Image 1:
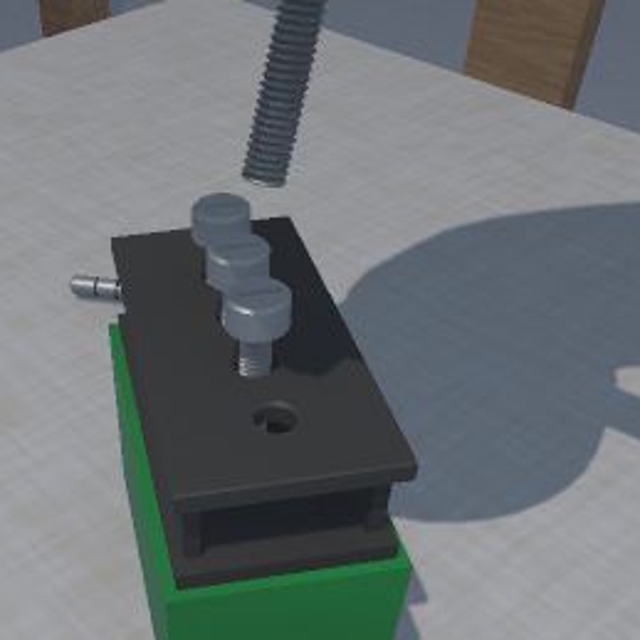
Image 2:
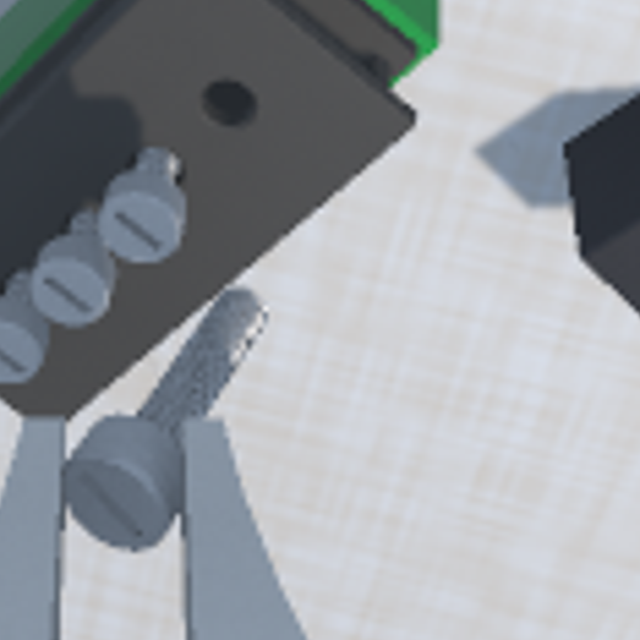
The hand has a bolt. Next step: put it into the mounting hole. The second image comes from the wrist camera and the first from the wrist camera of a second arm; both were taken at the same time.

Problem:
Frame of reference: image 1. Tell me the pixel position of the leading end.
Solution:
(262, 180)
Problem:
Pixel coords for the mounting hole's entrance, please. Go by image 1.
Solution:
(275, 416)
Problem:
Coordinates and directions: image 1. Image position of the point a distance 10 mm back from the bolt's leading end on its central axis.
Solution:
(282, 92)
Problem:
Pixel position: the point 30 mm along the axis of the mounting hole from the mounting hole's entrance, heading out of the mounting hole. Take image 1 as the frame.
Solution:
(287, 248)
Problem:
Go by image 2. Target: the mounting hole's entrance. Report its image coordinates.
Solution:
(227, 105)
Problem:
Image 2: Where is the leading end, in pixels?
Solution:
(243, 307)
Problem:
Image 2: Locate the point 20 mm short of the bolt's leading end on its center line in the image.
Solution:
(167, 420)
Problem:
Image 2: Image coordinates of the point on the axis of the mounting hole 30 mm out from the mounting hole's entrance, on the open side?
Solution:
(196, 237)
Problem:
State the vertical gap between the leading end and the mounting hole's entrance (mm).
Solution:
42
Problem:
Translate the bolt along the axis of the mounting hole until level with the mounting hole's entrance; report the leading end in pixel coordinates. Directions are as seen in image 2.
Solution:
(278, 108)
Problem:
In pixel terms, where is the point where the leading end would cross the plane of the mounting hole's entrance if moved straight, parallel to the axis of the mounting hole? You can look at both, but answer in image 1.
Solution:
(251, 438)
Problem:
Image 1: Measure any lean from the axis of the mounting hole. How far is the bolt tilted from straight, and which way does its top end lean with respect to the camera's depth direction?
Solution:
12 degrees, top end away from the camera
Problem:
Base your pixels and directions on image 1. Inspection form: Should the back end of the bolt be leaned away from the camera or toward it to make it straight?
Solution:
The back end should be leaned 12° toward the camera.
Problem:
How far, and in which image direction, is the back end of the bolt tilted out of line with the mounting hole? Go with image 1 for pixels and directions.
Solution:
11° to the right
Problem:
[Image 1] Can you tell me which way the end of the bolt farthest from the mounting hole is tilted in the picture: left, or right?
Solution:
Right
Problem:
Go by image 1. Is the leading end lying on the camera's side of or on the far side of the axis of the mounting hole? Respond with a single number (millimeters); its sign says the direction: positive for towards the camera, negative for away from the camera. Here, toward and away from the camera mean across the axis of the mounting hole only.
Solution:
6
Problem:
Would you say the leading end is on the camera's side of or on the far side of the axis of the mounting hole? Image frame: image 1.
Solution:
Camera's side
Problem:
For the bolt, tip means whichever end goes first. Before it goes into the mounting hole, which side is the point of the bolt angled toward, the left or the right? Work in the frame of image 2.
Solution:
It's angled toward the right.
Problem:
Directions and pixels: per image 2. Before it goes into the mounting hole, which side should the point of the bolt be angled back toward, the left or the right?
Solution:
It should be angled back toward the left.
